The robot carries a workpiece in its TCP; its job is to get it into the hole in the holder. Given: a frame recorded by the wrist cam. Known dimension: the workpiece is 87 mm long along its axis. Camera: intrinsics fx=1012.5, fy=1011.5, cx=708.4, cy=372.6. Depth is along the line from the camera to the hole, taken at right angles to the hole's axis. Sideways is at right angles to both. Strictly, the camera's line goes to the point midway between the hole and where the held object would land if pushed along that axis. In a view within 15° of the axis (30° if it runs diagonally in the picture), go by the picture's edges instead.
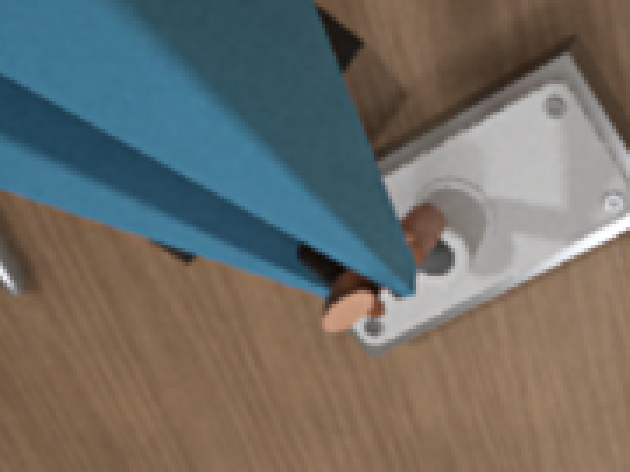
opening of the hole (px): (432, 256)
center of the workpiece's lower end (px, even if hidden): (427, 221)
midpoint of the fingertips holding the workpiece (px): (377, 285)
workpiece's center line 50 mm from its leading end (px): (390, 263)
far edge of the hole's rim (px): (423, 273)
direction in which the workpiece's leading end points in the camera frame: [-0.13, -0.29, 0.95]
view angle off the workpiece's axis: 11 degrees
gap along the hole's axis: 9 mm
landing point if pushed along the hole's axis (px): (436, 206)
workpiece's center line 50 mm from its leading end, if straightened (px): (361, 329)
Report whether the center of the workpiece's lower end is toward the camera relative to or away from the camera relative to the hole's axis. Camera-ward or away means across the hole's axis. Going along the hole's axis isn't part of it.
toward
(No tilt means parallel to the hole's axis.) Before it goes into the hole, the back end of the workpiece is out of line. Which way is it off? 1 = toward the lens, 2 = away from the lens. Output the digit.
1
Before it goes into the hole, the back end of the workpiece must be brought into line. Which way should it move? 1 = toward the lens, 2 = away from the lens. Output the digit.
2
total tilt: 16 degrees
